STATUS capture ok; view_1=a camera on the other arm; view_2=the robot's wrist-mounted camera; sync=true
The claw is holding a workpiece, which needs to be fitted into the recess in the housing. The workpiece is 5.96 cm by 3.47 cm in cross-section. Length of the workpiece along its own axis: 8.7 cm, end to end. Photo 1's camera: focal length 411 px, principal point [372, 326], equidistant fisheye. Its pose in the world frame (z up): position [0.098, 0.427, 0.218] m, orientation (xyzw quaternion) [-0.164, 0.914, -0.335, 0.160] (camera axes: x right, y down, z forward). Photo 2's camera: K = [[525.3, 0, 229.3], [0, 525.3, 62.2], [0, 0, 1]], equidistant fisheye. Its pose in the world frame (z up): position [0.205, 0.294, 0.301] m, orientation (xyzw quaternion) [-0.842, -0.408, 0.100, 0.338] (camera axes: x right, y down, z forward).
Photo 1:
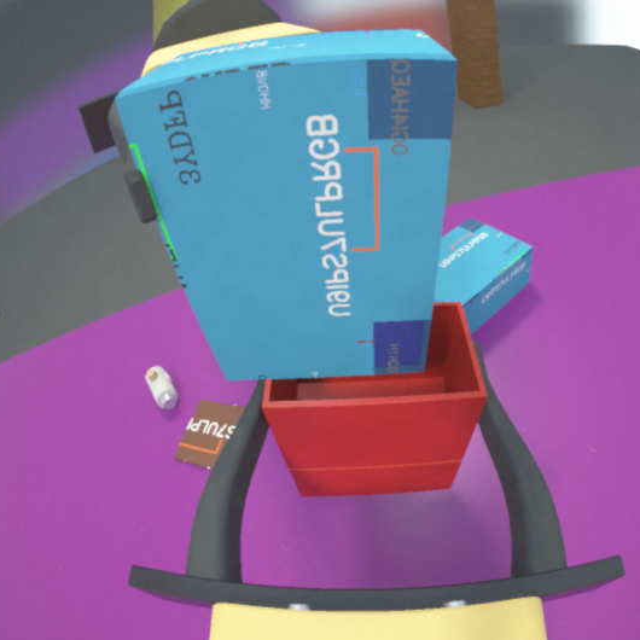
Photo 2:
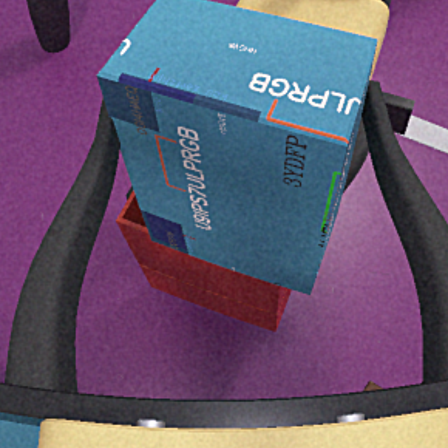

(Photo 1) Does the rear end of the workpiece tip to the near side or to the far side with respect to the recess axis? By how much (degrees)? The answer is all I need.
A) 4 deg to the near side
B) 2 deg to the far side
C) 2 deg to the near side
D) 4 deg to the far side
C

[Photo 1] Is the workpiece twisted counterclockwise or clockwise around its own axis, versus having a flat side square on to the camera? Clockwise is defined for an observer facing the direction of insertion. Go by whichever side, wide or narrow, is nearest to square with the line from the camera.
clockwise

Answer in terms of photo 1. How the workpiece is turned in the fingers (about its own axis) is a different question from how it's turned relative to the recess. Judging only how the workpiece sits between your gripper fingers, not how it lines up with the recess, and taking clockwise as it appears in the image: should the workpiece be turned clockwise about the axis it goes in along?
No

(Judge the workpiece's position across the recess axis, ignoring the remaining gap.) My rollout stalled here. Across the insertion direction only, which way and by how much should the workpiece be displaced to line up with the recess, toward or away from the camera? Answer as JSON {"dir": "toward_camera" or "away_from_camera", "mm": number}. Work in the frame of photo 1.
{"dir": "toward_camera", "mm": 7.0}

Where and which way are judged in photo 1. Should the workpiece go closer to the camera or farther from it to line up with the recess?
Closer
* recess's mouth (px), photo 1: [371, 348]
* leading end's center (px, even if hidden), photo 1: [324, 334]
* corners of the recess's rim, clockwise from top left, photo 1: [280, 312], [456, 304], [480, 390], [268, 401]
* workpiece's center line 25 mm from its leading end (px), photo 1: [315, 275]
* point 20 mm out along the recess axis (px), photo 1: [371, 302]
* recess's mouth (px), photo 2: [215, 204]
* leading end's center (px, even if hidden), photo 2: [246, 229]
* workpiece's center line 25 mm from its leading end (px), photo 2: [245, 193]
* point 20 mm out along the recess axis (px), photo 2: [210, 176]
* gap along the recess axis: 0.9 mm
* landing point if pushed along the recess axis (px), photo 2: [246, 230]
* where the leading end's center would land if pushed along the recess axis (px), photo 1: [324, 336]
